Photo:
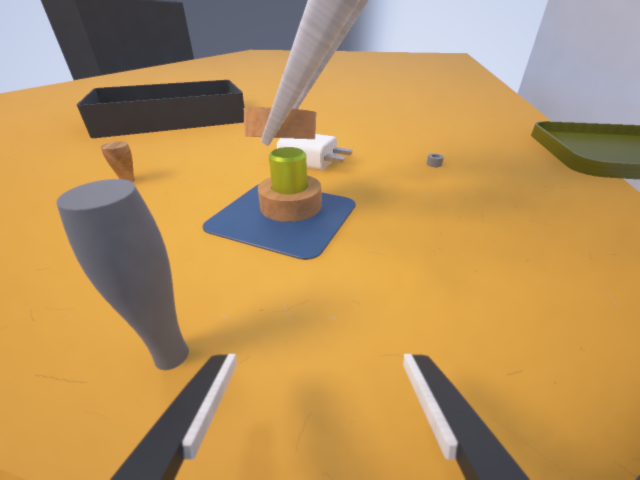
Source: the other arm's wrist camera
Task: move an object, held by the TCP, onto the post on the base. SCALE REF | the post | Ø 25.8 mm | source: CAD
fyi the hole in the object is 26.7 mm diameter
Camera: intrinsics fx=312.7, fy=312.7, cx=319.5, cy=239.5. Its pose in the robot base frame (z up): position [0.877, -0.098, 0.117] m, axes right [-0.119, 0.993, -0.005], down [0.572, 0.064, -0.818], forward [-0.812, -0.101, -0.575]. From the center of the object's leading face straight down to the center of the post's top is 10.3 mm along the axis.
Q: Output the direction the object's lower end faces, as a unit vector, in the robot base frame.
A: [0.29, -0.01, -0.96]

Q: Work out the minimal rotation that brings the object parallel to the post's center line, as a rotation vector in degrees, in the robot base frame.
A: [1, 17, 0]

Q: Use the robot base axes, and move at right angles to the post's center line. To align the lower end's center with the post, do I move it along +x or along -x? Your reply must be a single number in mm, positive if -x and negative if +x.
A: 2.5

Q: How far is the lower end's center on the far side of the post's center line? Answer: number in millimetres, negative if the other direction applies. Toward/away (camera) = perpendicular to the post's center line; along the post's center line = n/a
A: -1.6

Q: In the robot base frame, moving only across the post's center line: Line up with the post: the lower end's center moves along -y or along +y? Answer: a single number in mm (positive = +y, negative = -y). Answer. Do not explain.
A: 3.4

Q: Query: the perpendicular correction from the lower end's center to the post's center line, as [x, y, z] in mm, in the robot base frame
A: [-2.5, 3.4, 0.0]

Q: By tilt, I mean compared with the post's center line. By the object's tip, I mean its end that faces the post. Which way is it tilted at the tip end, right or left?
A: left

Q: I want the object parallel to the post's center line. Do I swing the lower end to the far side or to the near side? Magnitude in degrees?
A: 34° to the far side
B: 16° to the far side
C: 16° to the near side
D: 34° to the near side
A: B

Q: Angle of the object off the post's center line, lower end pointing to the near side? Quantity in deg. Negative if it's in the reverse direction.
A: 16

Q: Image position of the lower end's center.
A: [280, 137]

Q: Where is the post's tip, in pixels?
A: [287, 152]

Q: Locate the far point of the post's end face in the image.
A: [286, 146]

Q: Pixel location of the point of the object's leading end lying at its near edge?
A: [281, 138]

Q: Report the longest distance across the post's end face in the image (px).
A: 32

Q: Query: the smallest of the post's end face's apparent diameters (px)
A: 11

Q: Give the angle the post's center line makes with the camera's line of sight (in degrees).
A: 71

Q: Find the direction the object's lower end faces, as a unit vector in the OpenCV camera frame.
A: [-0.04, 0.95, 0.31]

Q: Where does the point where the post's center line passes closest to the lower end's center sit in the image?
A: [286, 136]
